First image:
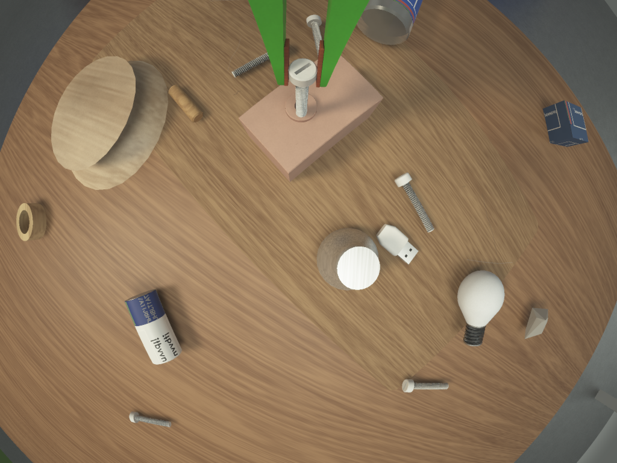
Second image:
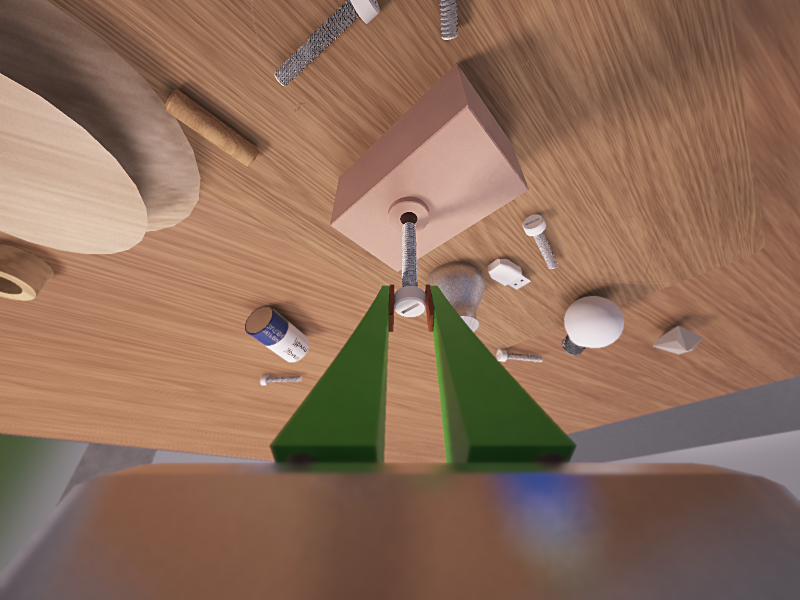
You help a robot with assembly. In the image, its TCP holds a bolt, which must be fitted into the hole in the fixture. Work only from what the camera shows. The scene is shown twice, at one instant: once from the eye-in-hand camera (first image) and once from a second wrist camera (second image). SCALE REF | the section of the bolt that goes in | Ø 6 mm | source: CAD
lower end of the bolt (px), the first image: (301,112)
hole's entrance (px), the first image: (301,105)
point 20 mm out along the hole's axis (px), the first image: (302,89)
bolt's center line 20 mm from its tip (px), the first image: (301,95)
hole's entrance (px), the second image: (408,218)
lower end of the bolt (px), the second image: (409,227)
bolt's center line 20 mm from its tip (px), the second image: (409,259)
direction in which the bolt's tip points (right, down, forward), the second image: [0.01, -0.78, 0.62]
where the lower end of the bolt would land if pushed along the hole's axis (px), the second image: (409,226)
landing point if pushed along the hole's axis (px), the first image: (301,112)
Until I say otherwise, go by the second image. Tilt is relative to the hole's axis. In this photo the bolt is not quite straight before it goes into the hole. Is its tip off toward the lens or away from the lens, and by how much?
Away from the lens, 2°
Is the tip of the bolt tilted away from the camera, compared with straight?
Yes
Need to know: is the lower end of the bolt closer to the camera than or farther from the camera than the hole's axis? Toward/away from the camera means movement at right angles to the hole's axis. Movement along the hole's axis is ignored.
farther
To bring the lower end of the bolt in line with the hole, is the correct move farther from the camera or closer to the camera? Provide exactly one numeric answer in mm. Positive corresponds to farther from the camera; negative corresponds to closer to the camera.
-4
